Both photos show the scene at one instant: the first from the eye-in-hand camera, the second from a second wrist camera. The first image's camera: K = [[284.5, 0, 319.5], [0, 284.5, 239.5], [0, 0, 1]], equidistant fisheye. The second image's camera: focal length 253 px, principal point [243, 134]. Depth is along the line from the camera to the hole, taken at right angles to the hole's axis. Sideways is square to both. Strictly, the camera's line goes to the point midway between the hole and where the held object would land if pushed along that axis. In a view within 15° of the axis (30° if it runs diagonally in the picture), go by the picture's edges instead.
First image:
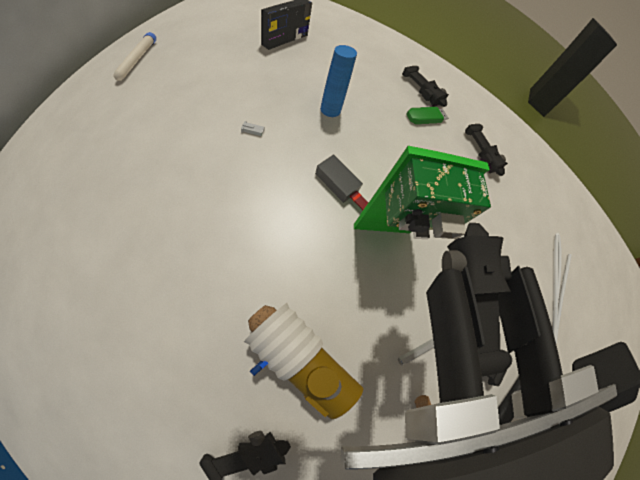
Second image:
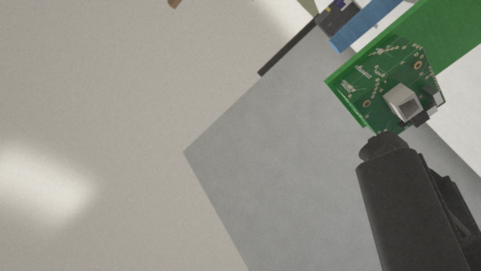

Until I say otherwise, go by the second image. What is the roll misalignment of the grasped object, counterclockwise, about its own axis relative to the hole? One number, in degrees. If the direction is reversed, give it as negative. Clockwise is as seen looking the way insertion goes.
9
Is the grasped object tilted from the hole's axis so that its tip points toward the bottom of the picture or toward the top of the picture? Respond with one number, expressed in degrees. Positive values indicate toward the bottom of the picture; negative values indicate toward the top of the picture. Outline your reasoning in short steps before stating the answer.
Tip at [373, 139]
50 mm back along its center line: [452, 227]
If it were straight, that would be at [453, 227]
The difference has a component of 1.0 px toward the bottom of the picture
At about 3.06 px/mm, that's 1.0 / 3.06 = 0.3 mm
Its rear end leans asin(0.3 / 50) = 0° that way
=> 0
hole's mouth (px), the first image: [449, 235]
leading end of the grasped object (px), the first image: [472, 223]
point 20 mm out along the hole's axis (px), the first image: [453, 273]
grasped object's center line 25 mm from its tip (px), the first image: [479, 278]
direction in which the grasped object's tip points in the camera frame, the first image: [0.02, -0.95, 0.31]
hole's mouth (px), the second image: [409, 108]
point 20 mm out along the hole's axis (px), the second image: [442, 133]
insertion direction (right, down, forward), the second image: [-0.18, -0.61, 0.77]
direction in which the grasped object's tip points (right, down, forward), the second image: [-0.17, -0.62, 0.77]
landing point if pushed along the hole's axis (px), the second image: [371, 137]
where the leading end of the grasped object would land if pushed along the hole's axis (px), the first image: [472, 220]
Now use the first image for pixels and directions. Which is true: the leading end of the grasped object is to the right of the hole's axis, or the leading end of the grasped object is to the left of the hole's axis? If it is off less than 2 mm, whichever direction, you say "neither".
right
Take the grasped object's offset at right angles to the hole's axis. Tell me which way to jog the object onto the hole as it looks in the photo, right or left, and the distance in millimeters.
Left, 12.1 millimeters
